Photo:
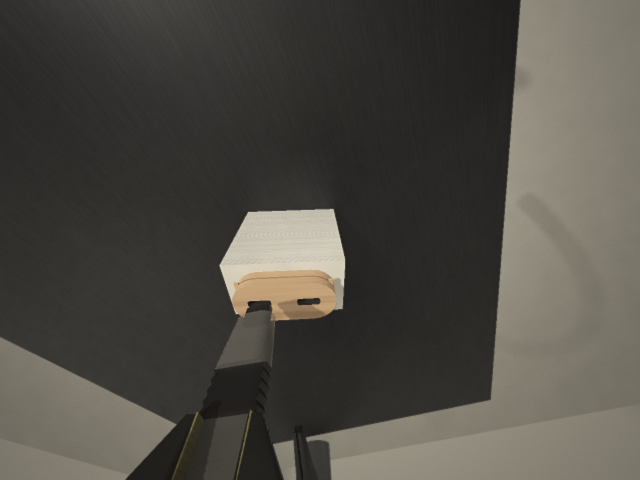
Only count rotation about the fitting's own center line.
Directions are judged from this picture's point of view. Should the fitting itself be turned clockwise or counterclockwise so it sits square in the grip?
clockwise
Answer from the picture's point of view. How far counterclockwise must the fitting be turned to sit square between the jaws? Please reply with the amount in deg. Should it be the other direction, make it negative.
-14
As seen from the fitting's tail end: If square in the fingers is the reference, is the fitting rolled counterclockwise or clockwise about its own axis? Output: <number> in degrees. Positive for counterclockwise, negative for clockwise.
14
